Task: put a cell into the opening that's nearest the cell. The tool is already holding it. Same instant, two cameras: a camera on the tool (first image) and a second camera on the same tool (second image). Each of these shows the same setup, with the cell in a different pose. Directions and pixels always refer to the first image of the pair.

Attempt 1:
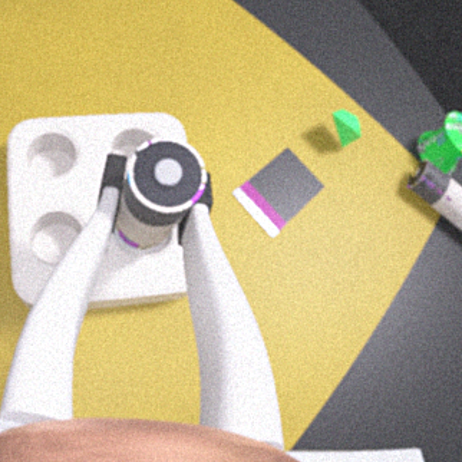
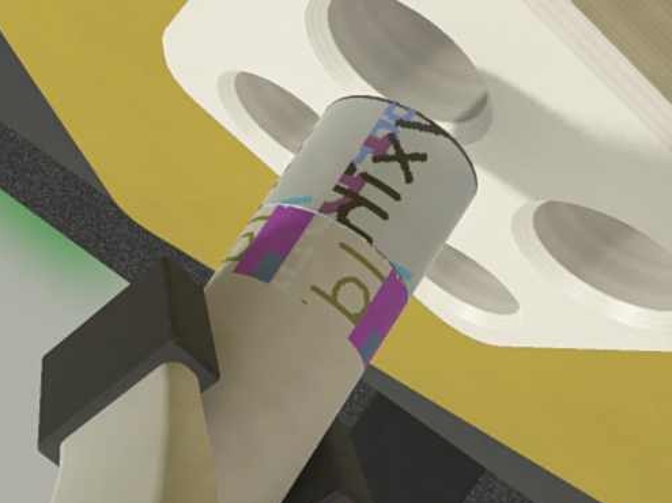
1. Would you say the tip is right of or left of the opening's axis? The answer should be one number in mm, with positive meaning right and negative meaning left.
-2.5

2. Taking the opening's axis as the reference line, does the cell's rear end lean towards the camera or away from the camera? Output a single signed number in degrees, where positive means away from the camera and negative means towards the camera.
-7

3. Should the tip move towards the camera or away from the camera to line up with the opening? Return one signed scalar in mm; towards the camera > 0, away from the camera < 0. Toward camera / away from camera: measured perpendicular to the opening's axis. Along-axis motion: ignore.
-5.8

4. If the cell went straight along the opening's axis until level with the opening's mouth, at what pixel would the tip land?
(135, 238)

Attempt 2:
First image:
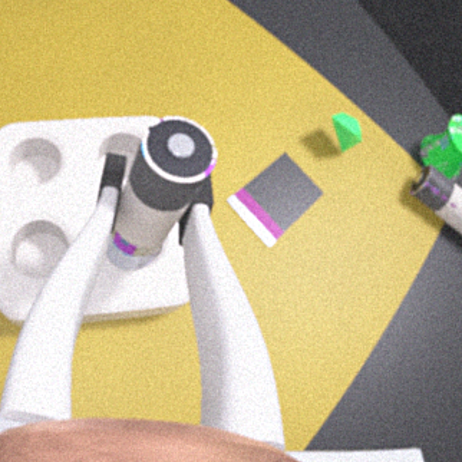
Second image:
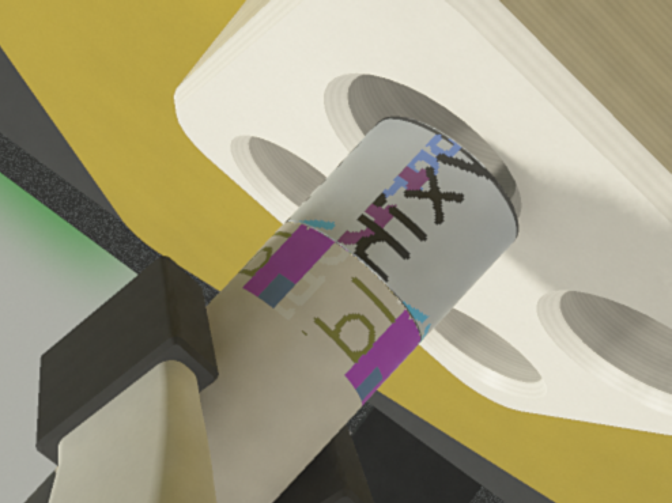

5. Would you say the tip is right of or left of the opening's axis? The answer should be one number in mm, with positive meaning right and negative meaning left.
-0.9

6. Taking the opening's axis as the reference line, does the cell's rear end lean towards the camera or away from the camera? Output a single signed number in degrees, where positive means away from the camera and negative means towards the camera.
5

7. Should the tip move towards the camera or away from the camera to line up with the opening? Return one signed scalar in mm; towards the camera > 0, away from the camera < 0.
-4.5

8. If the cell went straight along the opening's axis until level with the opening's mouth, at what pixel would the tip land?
(129, 247)
